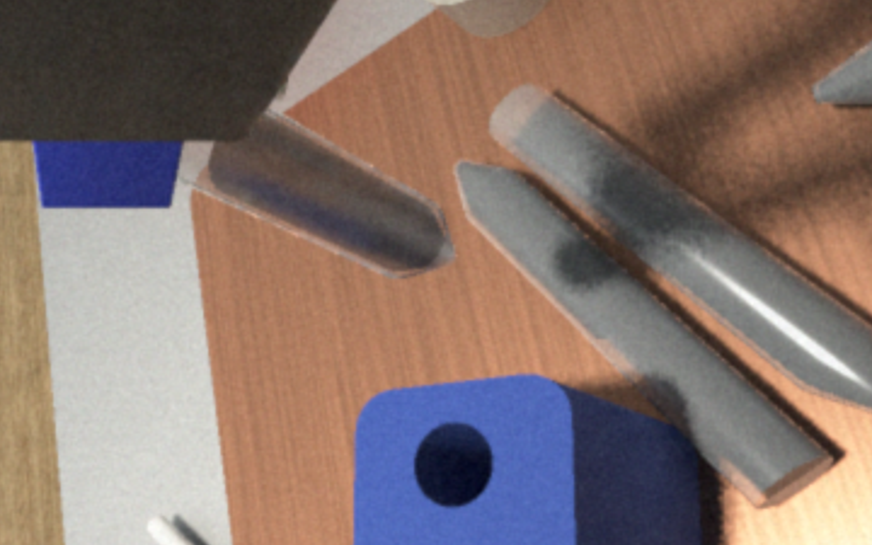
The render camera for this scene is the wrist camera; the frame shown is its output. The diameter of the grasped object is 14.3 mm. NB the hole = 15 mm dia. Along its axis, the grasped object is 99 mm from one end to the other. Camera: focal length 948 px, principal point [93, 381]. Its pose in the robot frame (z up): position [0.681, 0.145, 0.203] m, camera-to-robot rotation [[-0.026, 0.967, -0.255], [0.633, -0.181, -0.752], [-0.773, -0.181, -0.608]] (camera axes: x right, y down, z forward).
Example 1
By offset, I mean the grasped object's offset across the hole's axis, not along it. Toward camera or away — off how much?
12.9 mm away from the camera.

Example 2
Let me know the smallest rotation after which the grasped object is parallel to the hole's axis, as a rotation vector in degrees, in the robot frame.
[2, 0, 0]

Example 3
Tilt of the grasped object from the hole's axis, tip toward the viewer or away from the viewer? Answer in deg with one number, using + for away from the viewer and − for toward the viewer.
+2
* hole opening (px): [452, 464]
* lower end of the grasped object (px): [446, 258]
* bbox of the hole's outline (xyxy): [414, 422, 492, 507]
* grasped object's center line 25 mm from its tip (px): [365, 216]
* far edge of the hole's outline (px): [417, 448]
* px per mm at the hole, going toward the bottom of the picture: 5.7
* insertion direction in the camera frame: [0.77, 0.18, 0.61]
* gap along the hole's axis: 5.8 mm
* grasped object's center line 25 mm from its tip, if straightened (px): [361, 217]
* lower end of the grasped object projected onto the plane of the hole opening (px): [464, 266]
